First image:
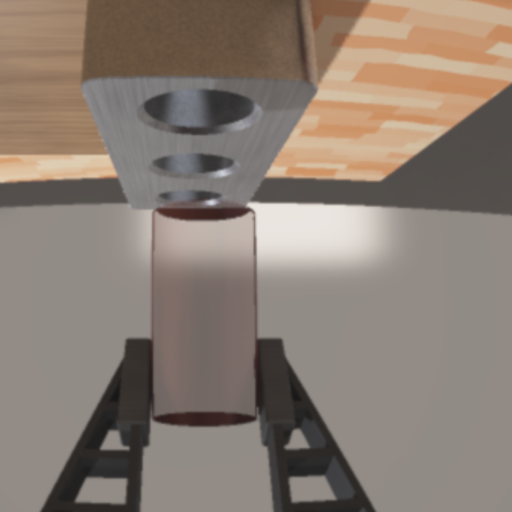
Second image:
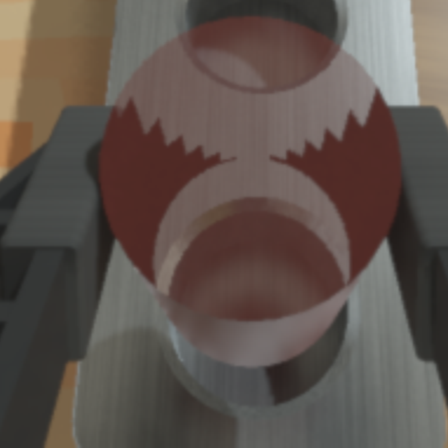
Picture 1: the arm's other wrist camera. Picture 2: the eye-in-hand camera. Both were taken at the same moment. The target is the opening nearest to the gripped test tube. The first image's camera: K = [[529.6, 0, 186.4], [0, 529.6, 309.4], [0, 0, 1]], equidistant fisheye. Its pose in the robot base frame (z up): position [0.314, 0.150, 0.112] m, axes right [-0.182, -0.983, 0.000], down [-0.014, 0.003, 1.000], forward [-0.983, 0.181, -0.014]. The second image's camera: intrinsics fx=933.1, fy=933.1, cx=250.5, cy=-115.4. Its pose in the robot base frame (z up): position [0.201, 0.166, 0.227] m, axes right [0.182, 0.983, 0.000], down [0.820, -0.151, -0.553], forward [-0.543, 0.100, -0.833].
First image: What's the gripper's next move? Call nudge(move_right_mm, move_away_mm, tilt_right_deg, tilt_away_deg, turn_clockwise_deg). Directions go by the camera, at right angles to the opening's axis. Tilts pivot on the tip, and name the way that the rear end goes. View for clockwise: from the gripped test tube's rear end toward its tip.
nudge(-1.0, -1.2, 0, 3, 0)
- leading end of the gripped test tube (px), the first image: (203, 210)
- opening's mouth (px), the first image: (199, 114)
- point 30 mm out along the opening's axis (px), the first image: (199, 216)
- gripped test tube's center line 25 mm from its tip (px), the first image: (204, 300)
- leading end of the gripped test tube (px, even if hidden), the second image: (251, 258)
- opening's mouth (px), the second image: (257, 301)
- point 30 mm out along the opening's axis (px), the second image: (259, 264)
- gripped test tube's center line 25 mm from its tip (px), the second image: (251, 224)
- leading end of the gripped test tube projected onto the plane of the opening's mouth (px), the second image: (251, 294)
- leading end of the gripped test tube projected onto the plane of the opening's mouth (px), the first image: (203, 116)
